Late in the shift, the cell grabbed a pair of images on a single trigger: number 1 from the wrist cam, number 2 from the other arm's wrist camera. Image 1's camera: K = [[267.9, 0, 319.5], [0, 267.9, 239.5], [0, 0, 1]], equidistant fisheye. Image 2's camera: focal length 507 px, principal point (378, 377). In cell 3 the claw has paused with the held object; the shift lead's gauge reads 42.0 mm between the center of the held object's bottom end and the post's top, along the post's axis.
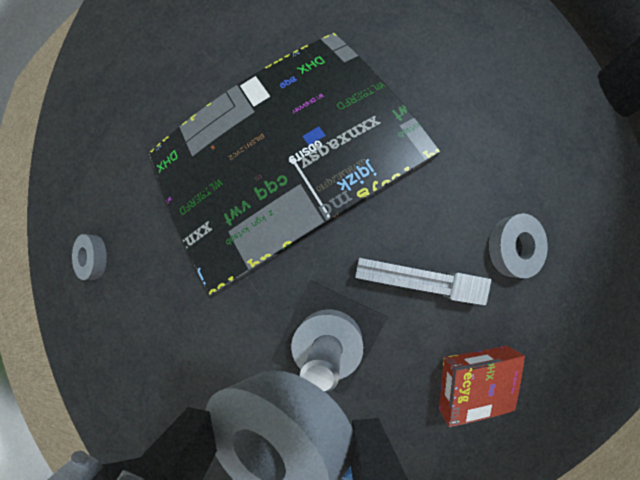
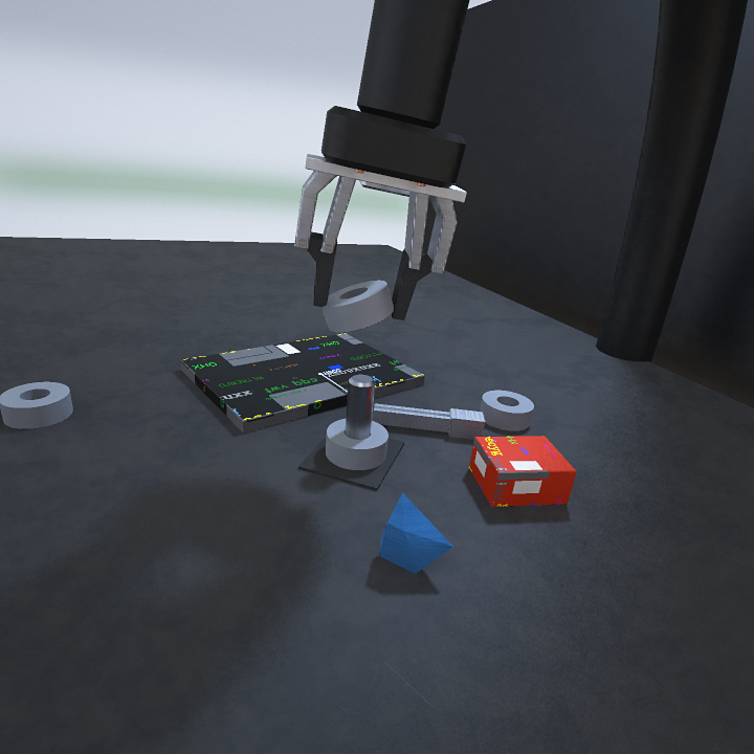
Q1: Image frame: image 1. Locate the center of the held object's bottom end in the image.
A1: (291, 431)
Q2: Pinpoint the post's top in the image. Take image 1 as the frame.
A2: (318, 378)
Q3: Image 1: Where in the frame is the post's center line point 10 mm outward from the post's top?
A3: (315, 388)
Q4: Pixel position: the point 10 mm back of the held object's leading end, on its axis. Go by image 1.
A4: (272, 446)
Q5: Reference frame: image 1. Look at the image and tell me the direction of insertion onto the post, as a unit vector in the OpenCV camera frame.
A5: [0.11, 0.06, 0.99]
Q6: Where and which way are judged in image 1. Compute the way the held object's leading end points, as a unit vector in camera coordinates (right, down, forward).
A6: [0.47, 0.09, 0.88]
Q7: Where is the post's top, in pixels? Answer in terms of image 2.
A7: (362, 378)
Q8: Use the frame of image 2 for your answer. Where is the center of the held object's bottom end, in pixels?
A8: (361, 318)
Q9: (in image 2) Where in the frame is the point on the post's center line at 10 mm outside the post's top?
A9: (363, 364)
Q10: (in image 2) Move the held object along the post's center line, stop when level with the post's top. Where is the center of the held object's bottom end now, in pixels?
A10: (356, 378)
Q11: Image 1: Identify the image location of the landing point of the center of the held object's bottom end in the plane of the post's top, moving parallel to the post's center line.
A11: (310, 378)
